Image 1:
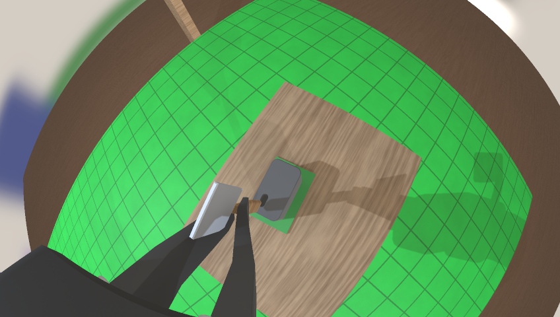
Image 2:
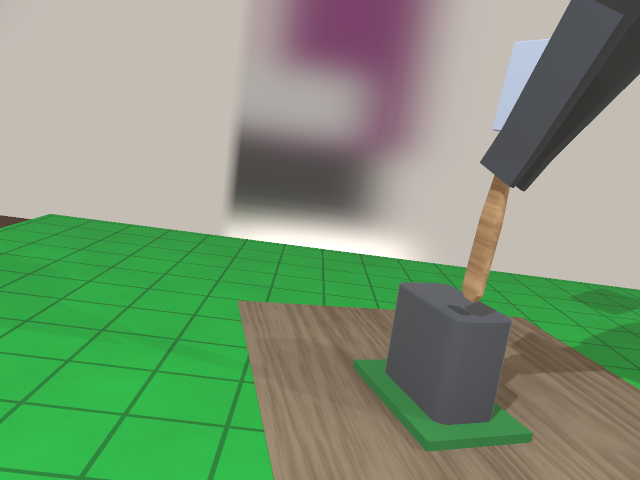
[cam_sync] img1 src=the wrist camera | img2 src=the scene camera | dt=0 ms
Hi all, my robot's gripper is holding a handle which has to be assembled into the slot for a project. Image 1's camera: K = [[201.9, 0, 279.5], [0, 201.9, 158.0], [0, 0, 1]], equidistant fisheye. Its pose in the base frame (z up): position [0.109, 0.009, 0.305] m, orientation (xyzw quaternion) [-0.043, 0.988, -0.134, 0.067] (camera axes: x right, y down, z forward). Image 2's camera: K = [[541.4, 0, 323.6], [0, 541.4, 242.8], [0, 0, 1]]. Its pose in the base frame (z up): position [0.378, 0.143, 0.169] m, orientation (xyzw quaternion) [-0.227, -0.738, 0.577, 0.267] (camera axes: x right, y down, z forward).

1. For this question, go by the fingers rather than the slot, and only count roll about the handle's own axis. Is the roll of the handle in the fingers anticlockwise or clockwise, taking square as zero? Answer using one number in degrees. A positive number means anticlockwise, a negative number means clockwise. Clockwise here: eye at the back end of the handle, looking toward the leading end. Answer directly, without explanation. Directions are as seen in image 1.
-24

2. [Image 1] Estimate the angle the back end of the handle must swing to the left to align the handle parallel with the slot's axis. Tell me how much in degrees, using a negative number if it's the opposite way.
+1

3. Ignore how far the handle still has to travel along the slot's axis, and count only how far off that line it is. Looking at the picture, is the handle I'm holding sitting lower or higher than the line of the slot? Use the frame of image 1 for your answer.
lower

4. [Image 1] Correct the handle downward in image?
No

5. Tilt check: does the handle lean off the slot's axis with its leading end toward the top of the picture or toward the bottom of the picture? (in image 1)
up

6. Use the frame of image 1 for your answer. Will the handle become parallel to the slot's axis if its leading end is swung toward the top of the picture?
no
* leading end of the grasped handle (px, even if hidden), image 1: (257, 206)
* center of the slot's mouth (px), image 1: (263, 200)
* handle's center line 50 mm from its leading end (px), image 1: (244, 207)
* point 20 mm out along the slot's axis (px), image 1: (259, 198)
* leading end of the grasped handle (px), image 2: (470, 299)
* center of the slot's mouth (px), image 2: (458, 310)
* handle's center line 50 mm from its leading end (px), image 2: (497, 196)
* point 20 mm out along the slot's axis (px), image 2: (466, 271)
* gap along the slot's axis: 8.2 mm
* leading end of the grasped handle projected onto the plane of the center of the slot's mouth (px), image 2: (466, 315)
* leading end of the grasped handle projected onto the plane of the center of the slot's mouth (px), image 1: (259, 206)
